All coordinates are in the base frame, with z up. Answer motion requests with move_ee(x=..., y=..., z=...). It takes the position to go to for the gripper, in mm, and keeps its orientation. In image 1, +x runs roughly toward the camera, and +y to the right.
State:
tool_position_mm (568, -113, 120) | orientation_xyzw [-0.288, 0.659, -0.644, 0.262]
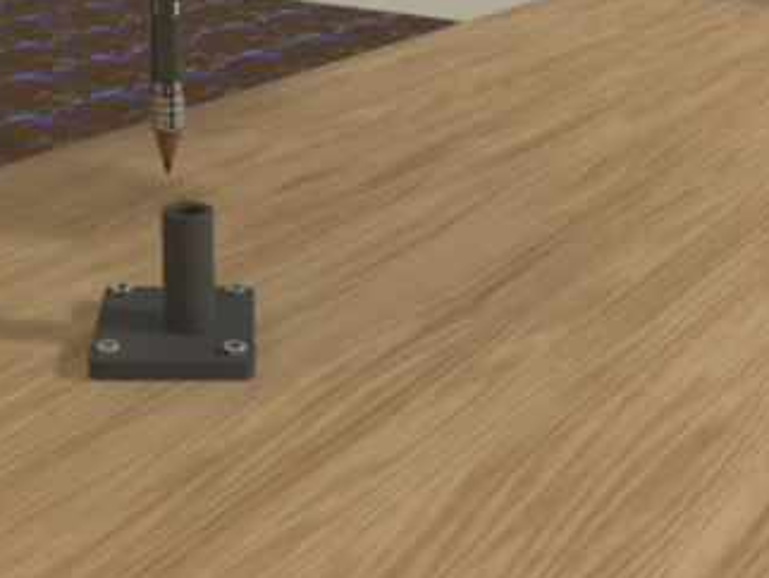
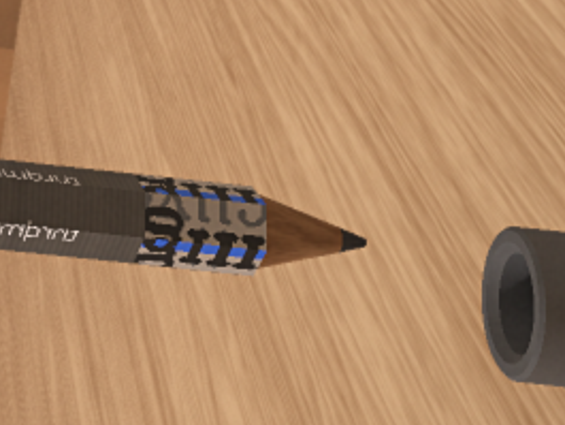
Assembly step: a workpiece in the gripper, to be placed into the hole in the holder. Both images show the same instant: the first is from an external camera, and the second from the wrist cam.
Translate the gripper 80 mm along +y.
move_ee(x=568, y=-33, z=120)
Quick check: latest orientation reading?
[-0.288, 0.659, -0.644, 0.262]
